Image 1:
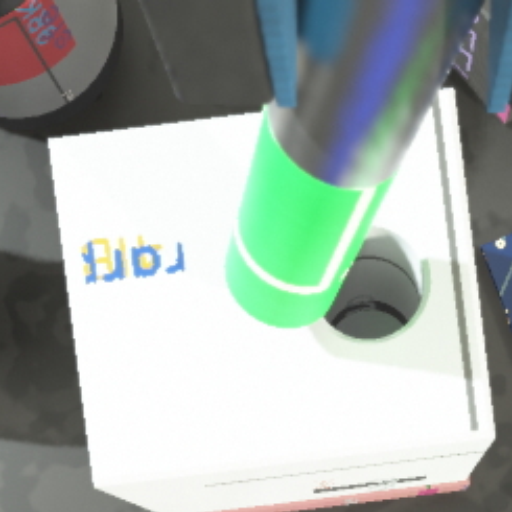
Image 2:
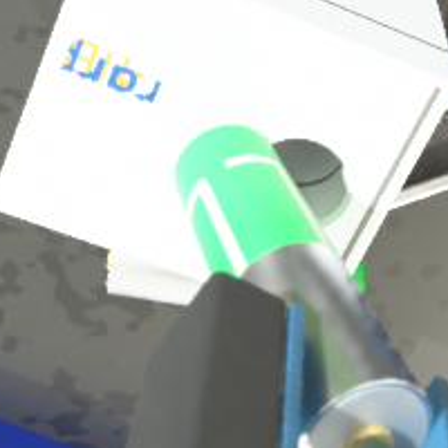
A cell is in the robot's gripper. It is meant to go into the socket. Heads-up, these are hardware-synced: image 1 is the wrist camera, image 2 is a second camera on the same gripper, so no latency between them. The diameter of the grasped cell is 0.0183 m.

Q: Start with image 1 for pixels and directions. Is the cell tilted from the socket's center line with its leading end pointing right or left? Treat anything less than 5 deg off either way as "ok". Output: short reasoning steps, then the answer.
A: Leading end at (280, 277)
50 mm back along its center line: (372, 33)
If it were straight, that would be at (227, 102)
The difference has a component of 154.7 px right
At about 9.32 px/mm, that's 154.7 / 9.32 = 16.6 mm
Its rear end leans asin(16.6 / 50) = 19° that way, so its leading end points left
Answer: left
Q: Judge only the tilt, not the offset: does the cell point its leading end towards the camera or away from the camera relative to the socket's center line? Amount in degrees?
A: towards, 8 deg
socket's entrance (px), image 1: (367, 280)
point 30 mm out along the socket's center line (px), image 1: (365, 197)
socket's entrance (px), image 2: (296, 185)
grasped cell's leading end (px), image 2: (224, 169)
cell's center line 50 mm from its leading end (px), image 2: (322, 359)
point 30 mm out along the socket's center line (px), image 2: (290, 293)
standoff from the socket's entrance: 4.3 mm
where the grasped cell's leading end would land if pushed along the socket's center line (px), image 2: (226, 156)
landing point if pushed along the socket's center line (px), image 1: (283, 286)
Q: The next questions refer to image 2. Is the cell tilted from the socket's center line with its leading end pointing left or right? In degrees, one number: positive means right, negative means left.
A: -21
